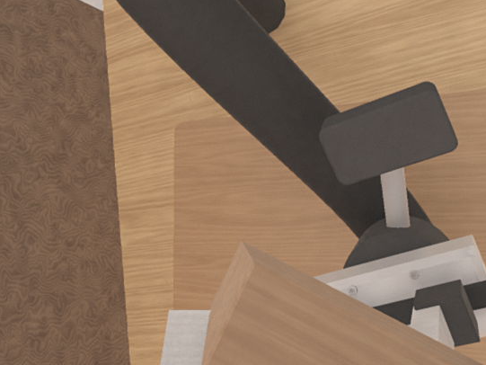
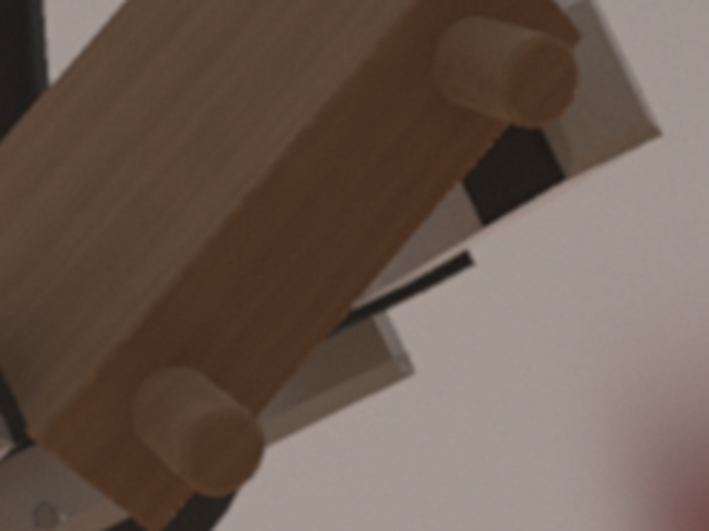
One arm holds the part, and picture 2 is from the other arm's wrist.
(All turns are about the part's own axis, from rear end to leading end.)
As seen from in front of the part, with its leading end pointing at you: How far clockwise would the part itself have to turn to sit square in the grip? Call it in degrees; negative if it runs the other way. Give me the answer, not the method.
26
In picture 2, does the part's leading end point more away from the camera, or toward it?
Toward
